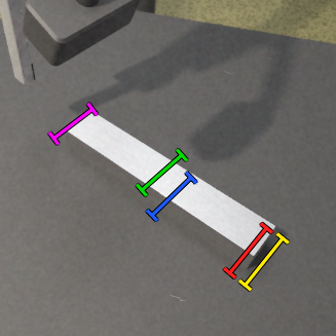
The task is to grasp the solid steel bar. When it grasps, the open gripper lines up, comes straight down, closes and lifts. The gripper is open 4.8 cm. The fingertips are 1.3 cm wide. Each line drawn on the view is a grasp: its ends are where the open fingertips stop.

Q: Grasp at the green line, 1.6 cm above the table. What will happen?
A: It's held firmly, and lifts cleanly.
